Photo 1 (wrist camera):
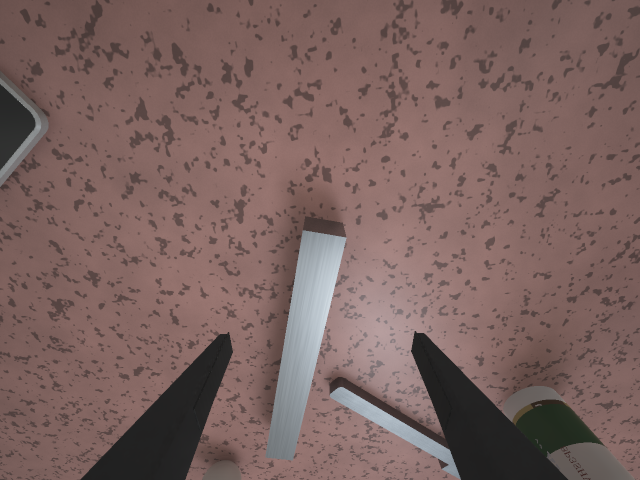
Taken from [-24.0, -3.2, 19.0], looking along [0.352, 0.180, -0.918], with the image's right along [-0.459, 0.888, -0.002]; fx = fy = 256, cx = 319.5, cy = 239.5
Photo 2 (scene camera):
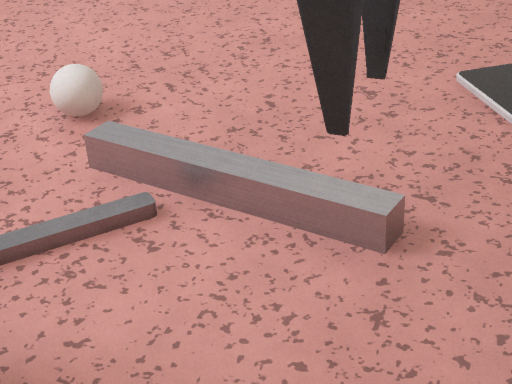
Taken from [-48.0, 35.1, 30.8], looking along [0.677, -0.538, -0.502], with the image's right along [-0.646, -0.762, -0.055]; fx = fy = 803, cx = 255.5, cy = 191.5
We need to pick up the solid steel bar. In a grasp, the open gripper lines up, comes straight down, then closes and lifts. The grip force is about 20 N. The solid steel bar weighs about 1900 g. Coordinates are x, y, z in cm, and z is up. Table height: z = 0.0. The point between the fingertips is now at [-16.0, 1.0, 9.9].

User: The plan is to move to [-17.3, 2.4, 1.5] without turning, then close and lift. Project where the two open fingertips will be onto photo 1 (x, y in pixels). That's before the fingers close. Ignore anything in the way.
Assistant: [289, 252] and [401, 251]

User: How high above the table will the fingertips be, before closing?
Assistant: 1.5 cm

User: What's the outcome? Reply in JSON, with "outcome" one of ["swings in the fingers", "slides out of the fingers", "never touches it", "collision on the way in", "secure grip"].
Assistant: {"outcome": "swings in the fingers"}
